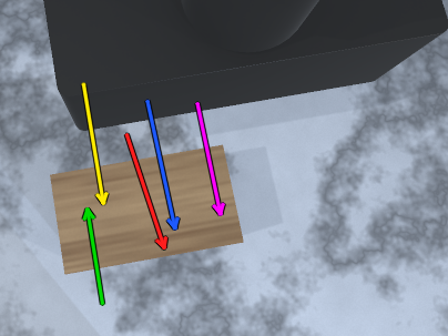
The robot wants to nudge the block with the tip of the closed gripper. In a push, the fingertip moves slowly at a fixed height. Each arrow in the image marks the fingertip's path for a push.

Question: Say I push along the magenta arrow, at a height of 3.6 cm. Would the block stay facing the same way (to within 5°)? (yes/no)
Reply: no
